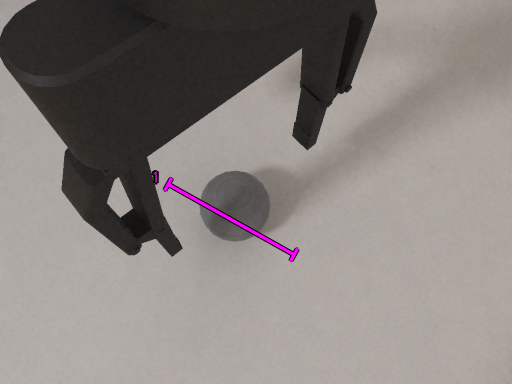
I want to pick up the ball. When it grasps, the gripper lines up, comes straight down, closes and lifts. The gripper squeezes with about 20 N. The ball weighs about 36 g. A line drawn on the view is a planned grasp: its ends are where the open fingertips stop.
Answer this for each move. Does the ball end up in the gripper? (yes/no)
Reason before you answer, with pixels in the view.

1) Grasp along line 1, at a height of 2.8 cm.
Open fingertips: (168, 184) and (294, 254)
Way in: clear.
The fingers overlap it by 2.0 cm from their tips.
Width at the pads: 4.6 cm
Once gripped, the pads press on it about 15° from head-on.
Weight: about 36 g
Center of mass: (235, 206), 1.1 cm horizontally from the middle of where it's gripped
The pads can hold that.
Answer: yes
